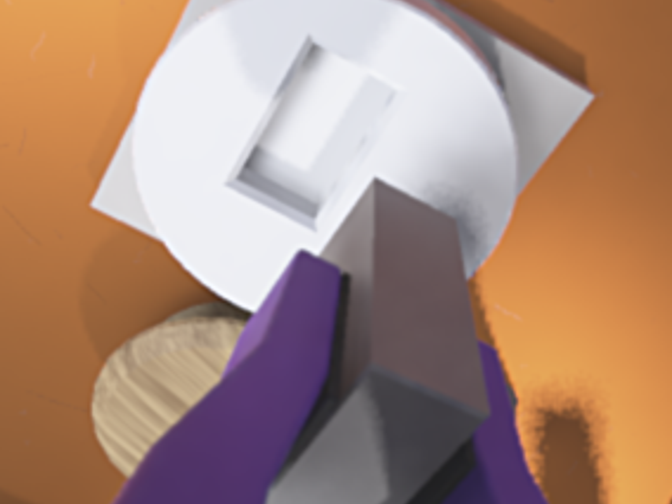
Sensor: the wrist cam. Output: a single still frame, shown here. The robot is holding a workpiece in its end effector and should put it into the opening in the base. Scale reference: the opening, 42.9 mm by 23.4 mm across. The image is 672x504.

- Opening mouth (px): (313, 139)
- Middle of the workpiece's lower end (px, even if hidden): (366, 262)
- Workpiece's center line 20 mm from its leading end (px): (363, 330)
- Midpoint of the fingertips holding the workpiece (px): (369, 344)
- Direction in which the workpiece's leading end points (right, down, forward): [-0.02, -0.41, 0.91]
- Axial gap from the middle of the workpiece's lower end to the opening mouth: 27.8 mm
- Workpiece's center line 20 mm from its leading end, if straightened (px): (358, 326)
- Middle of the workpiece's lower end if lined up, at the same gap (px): (293, 197)
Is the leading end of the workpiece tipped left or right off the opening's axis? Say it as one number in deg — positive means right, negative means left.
-3.3
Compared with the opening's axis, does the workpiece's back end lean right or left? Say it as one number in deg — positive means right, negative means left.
+3.3
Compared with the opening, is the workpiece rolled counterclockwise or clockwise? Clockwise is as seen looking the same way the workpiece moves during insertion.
Clockwise
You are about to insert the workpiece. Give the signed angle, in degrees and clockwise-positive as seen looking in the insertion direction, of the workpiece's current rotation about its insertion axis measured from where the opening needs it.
+1.5°
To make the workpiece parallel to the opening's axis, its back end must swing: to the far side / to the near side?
Near side
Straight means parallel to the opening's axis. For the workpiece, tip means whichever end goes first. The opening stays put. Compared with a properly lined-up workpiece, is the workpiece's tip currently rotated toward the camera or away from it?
The tip is rotated 2.0° toward the camera.
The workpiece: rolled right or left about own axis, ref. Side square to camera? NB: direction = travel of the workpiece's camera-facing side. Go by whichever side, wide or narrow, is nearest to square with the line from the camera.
Right
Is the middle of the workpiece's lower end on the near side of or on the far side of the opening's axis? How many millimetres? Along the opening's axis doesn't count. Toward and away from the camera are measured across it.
12.2 mm to the far side
